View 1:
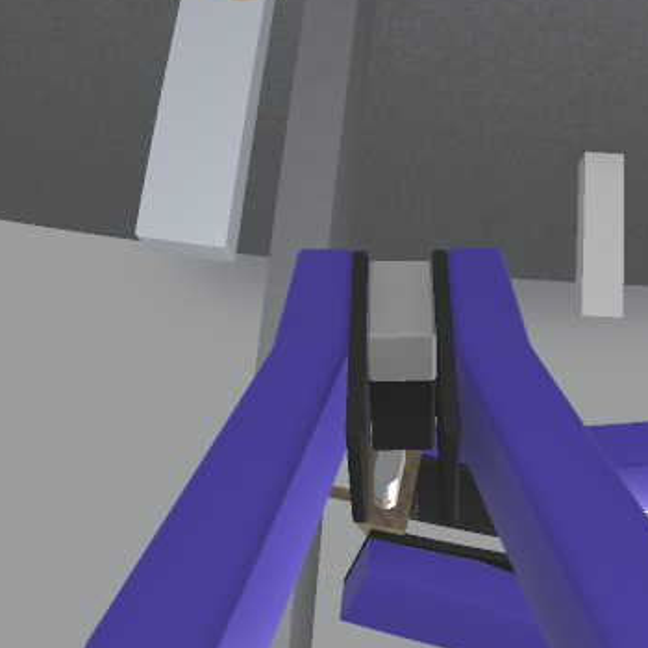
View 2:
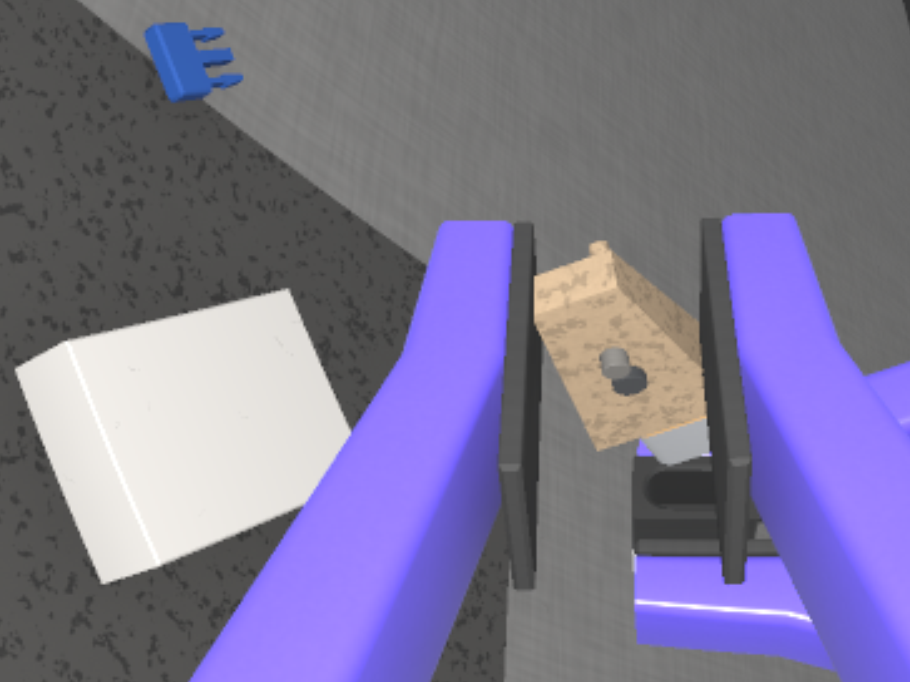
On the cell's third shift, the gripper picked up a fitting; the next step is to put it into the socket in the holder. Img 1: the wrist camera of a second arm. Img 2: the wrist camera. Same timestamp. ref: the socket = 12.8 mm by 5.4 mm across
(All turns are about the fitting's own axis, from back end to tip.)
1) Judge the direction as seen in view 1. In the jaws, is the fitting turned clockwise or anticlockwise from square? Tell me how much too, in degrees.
clockwise, 7 degrees
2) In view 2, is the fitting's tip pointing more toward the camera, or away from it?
away
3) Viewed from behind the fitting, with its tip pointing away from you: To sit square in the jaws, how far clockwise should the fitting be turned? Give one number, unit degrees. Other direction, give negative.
7
